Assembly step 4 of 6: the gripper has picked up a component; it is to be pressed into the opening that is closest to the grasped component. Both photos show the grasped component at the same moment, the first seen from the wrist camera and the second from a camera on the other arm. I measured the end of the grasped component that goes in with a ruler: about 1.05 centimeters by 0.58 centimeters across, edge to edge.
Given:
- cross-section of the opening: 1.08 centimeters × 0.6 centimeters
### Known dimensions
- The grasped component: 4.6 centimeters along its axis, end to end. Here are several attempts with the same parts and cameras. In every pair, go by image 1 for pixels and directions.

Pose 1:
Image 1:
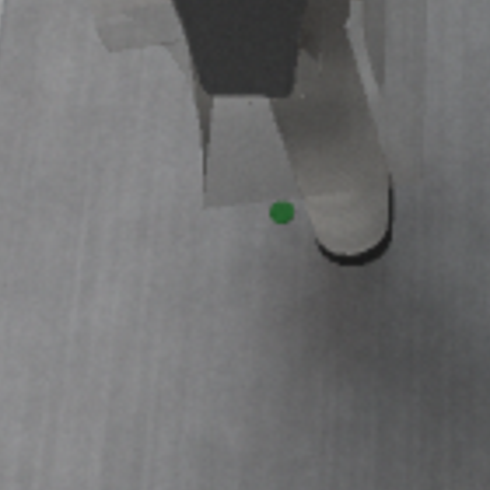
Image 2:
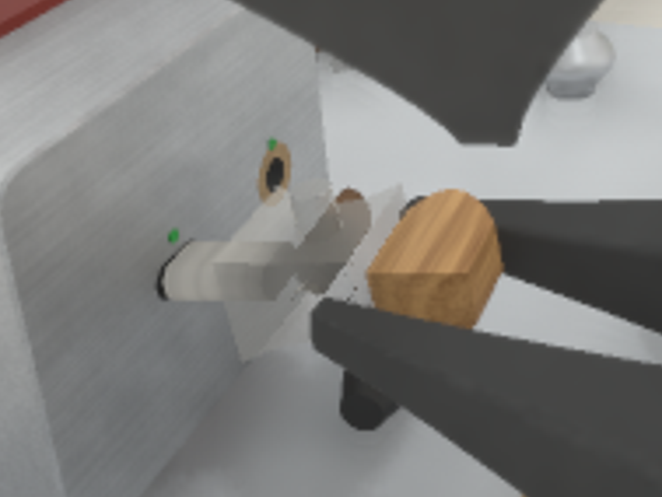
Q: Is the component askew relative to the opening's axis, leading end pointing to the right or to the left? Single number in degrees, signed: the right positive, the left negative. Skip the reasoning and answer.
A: +7

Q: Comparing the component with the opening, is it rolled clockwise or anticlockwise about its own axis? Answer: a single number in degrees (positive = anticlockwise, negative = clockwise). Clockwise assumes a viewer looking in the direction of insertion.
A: 0

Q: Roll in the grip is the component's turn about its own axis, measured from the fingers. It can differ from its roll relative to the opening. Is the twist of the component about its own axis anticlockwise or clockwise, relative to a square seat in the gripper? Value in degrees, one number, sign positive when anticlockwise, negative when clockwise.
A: +1

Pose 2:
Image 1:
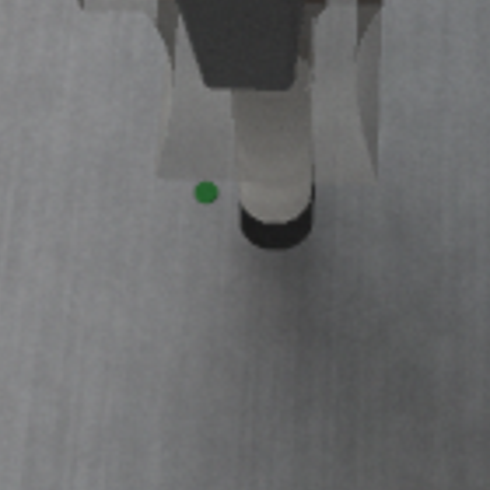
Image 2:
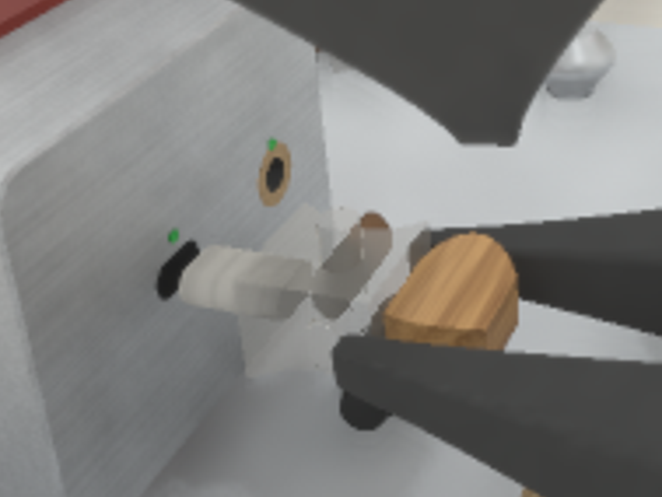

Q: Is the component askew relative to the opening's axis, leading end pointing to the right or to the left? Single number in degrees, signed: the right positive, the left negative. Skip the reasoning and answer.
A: 0

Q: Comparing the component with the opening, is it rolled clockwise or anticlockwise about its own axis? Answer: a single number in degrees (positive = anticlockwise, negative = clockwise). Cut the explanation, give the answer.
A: 0

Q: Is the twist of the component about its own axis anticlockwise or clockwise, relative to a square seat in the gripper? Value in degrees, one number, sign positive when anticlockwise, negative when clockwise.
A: 0

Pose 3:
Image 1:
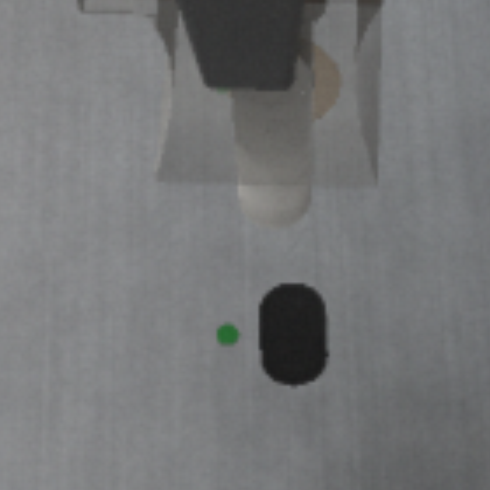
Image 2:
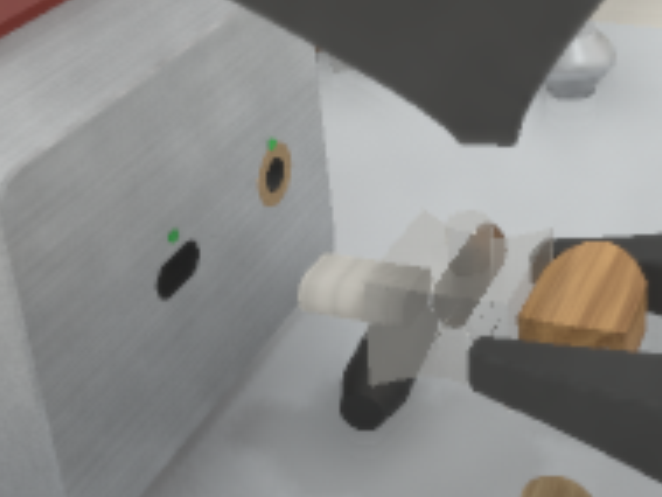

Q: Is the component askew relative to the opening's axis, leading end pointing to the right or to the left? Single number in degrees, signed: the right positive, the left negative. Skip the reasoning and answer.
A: 0

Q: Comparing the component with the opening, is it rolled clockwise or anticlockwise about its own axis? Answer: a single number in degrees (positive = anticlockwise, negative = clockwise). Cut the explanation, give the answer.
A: -4

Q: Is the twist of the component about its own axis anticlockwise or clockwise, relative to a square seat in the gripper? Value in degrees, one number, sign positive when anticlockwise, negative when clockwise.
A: 0

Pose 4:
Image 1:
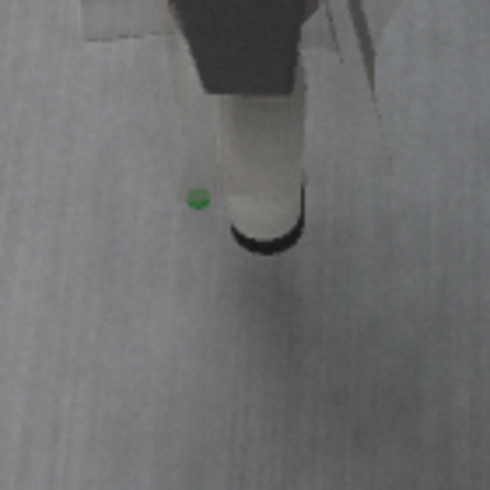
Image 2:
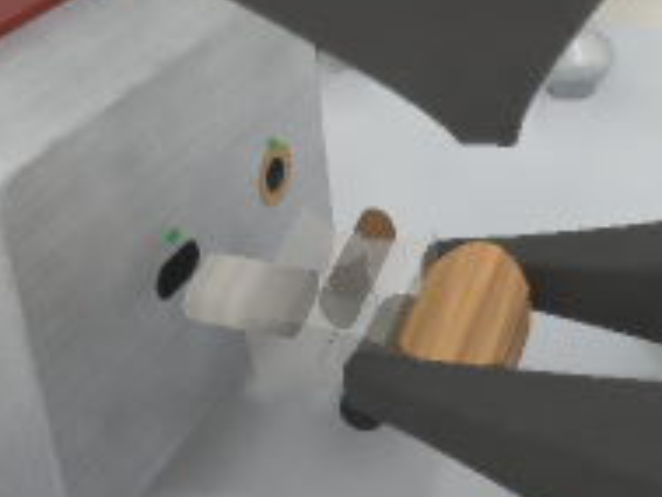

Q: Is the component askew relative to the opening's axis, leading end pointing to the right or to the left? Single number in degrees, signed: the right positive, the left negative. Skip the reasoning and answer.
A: -3

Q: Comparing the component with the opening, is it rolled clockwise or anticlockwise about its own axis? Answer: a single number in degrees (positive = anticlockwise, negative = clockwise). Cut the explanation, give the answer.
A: +13

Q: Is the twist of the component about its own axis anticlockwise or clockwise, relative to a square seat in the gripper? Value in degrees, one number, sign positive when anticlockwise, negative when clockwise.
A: +13

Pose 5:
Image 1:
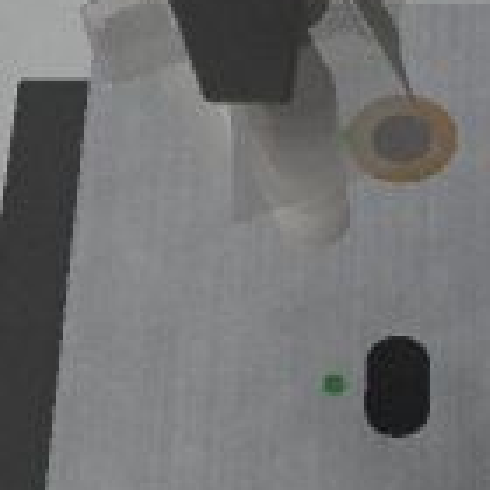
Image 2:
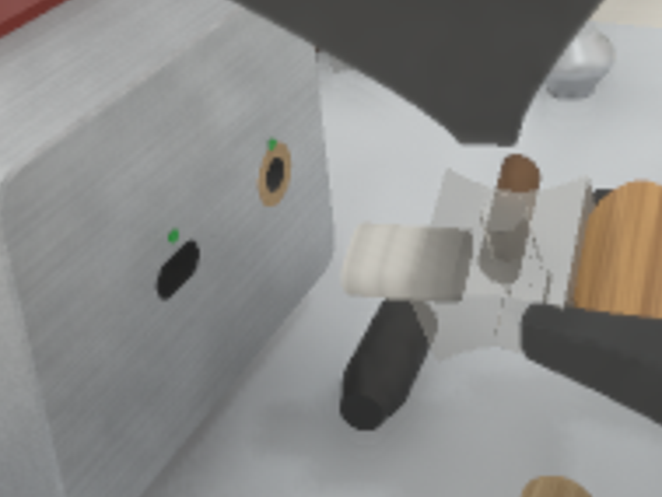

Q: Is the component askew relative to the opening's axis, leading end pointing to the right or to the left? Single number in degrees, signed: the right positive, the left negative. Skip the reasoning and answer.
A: +2

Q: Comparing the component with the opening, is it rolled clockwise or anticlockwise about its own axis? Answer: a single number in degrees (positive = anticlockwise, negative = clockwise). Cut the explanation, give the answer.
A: +24

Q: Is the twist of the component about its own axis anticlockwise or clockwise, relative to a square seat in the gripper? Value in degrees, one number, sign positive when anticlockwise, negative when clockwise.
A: +24
